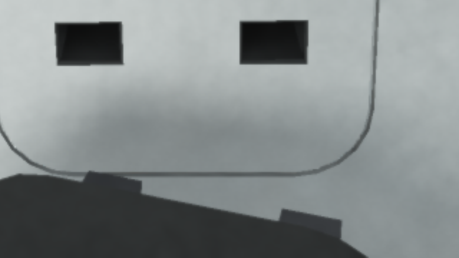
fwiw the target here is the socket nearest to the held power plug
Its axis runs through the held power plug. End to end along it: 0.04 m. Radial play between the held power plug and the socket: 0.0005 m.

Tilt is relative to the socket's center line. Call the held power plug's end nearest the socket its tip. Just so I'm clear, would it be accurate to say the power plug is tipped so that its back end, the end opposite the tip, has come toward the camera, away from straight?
Yes
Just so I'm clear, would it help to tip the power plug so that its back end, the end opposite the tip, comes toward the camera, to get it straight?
No
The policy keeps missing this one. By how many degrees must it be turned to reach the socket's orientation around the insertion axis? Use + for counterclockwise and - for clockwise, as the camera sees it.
2°
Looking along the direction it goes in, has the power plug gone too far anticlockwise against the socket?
No
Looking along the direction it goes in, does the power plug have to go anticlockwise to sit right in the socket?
Yes
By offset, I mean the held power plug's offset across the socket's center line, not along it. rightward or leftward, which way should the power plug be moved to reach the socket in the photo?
leftward
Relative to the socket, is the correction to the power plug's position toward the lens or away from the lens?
Toward the lens
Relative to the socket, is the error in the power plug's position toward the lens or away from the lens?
Away from the lens
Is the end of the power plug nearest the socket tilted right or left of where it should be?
right
